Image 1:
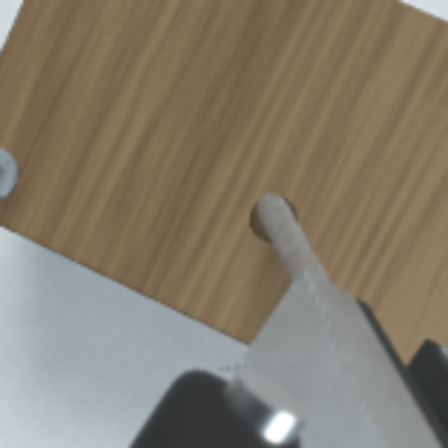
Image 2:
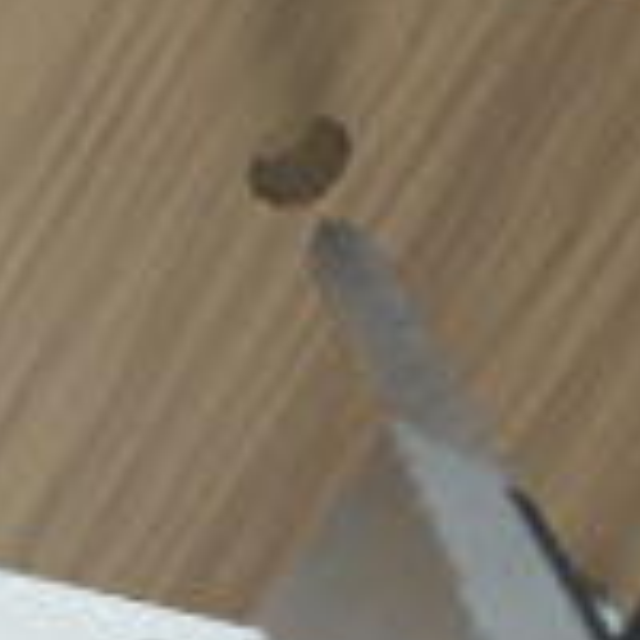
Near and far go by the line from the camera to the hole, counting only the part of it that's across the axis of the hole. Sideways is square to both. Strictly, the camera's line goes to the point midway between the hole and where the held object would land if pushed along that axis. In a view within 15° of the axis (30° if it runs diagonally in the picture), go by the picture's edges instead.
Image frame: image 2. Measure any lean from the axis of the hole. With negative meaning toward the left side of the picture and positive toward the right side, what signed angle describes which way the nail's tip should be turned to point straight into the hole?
-2°

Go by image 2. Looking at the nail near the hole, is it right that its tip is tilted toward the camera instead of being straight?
No

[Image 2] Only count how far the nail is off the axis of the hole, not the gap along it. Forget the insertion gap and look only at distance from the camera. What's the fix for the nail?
Move it toward the camera.

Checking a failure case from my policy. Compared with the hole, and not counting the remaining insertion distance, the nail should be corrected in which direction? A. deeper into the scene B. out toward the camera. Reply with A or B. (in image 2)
B
